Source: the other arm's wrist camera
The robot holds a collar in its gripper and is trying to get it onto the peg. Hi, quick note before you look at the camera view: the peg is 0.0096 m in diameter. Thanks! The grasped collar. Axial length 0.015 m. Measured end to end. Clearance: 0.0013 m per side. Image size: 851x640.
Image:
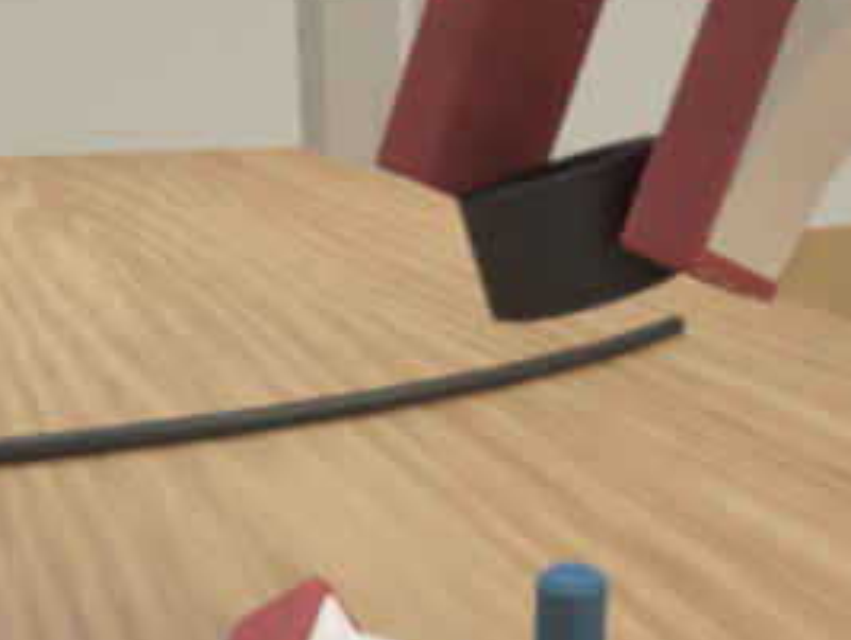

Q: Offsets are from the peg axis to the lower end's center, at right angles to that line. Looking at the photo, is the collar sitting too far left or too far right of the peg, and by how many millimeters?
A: Too far right, 0.8 mm
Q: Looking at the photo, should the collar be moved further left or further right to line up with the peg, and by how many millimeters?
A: Further left, 0.8 mm
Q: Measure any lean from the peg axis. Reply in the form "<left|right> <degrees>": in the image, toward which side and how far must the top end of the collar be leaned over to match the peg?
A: right 18
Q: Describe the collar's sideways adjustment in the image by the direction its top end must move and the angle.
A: Right, 18°
